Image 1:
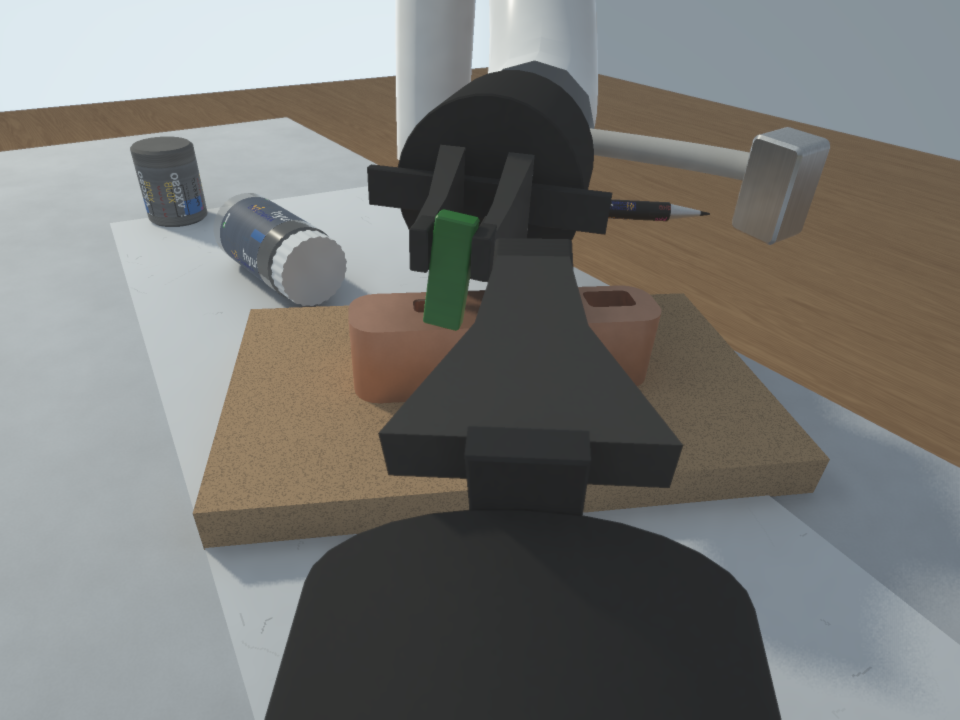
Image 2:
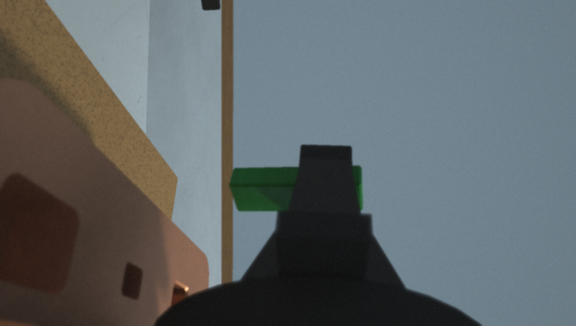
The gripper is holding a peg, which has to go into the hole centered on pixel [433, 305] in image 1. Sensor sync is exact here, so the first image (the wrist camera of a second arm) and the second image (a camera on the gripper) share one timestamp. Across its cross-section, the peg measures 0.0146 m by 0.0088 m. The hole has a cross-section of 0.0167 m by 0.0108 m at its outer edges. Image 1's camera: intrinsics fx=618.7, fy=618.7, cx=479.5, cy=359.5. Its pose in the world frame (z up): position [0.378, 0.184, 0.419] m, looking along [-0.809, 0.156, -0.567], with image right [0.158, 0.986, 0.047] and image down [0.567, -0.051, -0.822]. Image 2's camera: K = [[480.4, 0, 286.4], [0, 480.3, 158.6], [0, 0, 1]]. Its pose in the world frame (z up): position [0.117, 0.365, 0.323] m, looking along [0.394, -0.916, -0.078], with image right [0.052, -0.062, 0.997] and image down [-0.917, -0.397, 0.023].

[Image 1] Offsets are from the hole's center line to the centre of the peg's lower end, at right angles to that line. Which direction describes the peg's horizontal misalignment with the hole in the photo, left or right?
Right
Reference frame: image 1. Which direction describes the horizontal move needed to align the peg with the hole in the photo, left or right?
Left
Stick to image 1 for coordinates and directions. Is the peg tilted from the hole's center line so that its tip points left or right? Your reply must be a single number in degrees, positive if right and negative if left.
-6
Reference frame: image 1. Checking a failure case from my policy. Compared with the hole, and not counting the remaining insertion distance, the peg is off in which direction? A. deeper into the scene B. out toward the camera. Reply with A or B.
B
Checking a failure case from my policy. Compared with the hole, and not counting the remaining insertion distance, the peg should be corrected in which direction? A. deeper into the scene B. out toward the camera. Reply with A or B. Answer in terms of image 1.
A
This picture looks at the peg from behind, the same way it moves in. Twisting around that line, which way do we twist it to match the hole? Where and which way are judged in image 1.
Counterclockwise.
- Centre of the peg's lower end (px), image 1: (442, 322)
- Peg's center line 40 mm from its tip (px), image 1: (456, 226)
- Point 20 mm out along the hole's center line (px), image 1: (433, 265)
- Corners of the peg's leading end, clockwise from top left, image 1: (429, 314), (461, 322), (456, 331), (424, 322)
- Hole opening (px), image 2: (179, 303)
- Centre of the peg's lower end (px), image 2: (235, 189)
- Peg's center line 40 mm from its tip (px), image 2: (350, 188)
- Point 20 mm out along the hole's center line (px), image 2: (241, 306)
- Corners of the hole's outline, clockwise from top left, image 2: (174, 281), (188, 289), (184, 323), (169, 318)
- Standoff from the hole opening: 14.1 mm
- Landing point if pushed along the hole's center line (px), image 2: (195, 188)
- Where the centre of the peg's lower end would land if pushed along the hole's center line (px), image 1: (442, 352)
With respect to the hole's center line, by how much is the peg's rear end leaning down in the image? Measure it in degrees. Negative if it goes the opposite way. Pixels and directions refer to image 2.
-1
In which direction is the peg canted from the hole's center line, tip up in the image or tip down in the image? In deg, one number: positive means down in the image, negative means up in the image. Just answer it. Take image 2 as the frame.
1
